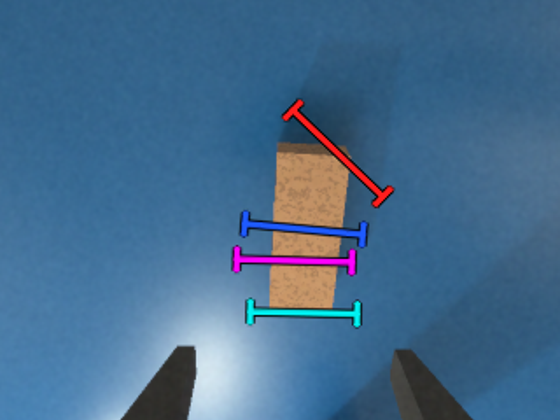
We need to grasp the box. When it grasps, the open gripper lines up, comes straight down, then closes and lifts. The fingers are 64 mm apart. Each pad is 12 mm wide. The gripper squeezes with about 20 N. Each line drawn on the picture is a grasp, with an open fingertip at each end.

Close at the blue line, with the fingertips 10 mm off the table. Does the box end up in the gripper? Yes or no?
Yes
